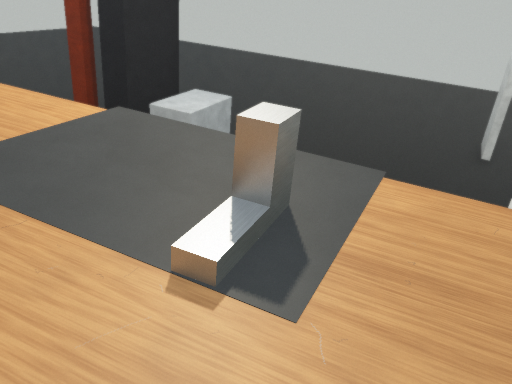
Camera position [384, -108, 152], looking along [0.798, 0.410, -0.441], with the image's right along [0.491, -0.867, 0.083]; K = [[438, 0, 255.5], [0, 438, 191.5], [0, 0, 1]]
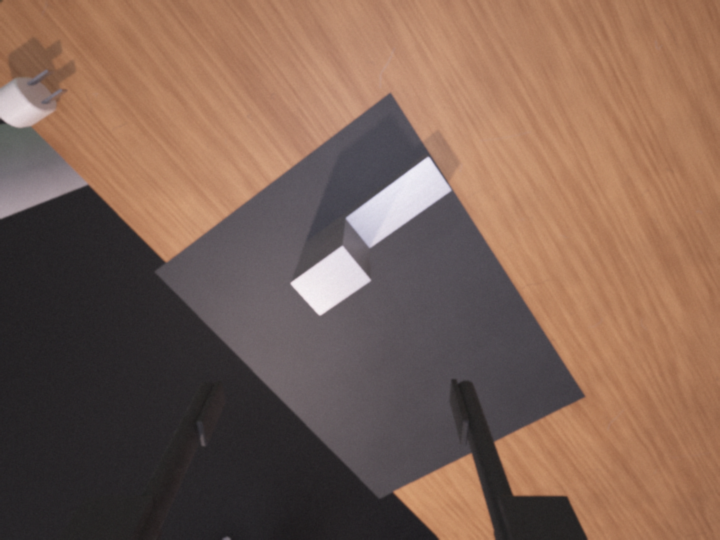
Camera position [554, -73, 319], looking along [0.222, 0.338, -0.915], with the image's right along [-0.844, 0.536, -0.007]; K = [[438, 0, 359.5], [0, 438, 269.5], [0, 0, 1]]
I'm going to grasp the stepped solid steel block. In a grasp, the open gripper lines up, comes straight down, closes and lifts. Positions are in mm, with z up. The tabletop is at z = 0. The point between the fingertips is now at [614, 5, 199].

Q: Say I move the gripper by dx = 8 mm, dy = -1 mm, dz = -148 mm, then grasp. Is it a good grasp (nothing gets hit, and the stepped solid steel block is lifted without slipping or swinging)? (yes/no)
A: no

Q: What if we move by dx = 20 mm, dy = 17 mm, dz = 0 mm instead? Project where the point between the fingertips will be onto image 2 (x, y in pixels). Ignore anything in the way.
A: [316, 444]

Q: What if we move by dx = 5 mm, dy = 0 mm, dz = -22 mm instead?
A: [329, 359]

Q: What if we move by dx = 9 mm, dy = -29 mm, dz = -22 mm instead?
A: [277, 306]

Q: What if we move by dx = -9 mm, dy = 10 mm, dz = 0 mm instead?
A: [374, 400]

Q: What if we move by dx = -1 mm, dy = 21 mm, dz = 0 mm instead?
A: [371, 429]

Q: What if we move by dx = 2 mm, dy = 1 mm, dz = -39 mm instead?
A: [339, 334]

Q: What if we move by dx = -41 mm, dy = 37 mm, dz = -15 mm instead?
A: [481, 384]

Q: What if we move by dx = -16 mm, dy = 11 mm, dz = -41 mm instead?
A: [386, 329]
